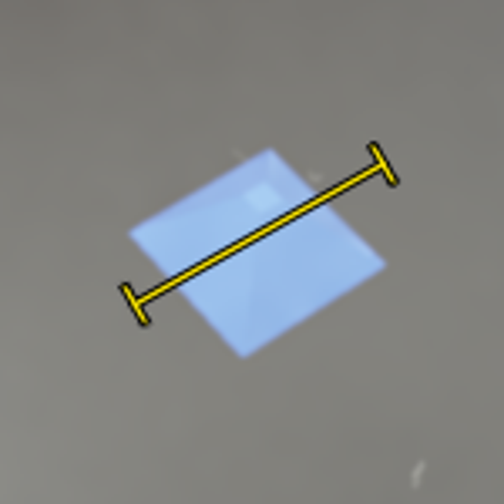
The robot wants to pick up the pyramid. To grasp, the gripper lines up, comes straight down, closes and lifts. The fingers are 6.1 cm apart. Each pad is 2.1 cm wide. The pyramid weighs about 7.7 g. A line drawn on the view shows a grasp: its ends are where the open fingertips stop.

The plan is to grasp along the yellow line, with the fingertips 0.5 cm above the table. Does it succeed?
No.
